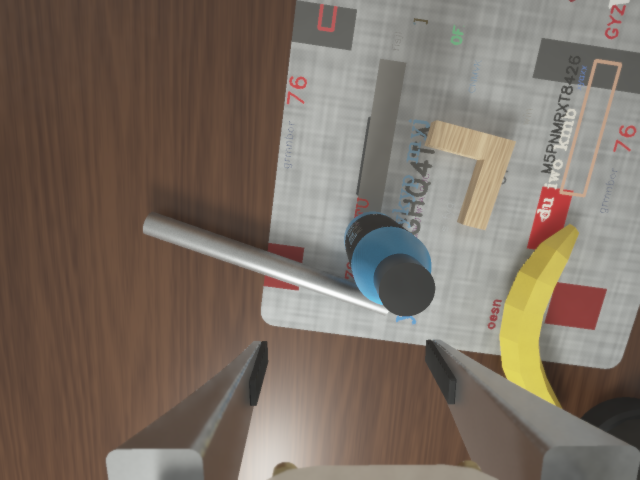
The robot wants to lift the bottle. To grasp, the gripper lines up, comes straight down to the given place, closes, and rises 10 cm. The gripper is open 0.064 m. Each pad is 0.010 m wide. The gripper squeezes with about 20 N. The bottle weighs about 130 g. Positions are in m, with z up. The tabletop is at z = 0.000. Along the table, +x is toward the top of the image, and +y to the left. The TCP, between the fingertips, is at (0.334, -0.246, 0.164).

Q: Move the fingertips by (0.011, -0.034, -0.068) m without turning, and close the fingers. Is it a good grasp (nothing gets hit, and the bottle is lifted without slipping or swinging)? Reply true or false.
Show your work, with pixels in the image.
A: Open fingertips: (342, 276) and (452, 275)
Their height above the table: 0.096 m
Way in: clear.
The fingers overlap it by 0.032 m from their tips.
Width at the pads: 0.038 m
Once gripped, the pads press on it about 30° from head-on.
Weight: about 130 g
Center of mass: (382, 255), 0.002 m horizontally from the middle of where it's gripped
The pads can hold that.
Answer: true
